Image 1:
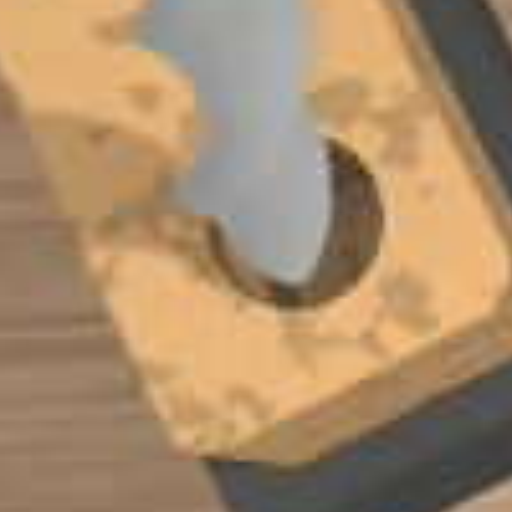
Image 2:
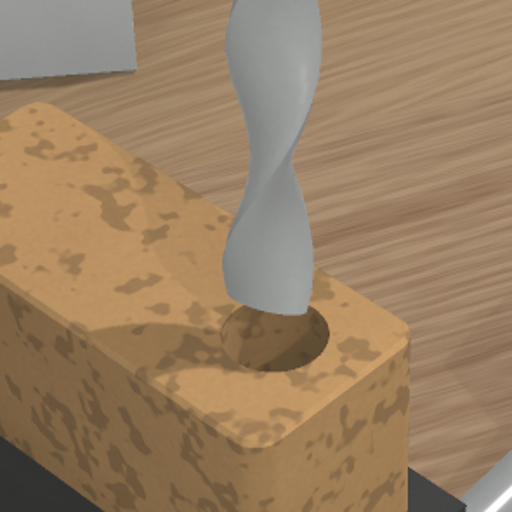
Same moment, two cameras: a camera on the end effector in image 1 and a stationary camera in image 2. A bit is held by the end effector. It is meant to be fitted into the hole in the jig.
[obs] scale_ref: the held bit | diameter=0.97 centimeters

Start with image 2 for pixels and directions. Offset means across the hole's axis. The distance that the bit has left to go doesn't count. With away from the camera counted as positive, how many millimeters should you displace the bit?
1 mm

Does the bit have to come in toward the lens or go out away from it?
out

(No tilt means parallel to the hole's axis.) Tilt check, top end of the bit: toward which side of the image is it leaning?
Right

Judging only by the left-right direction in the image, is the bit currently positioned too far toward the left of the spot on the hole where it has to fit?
Yes

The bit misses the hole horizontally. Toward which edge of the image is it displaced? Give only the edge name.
left

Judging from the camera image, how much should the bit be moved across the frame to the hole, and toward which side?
1 mm toward the right

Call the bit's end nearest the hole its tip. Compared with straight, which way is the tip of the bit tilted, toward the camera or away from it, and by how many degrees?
Toward the camera, 15°

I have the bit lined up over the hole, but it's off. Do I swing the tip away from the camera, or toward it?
Away from the camera.
